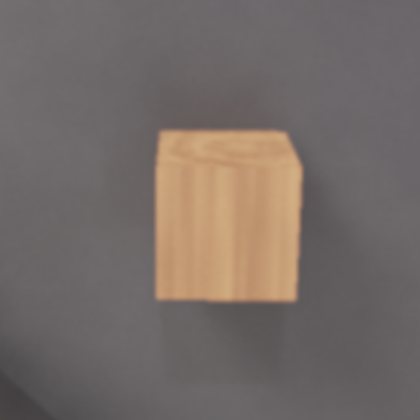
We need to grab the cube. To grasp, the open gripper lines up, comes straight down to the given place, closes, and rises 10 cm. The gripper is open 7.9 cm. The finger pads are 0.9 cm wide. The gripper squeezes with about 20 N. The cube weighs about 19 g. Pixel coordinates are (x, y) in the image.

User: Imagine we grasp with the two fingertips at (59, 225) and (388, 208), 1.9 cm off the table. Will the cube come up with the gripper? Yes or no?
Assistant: Yes
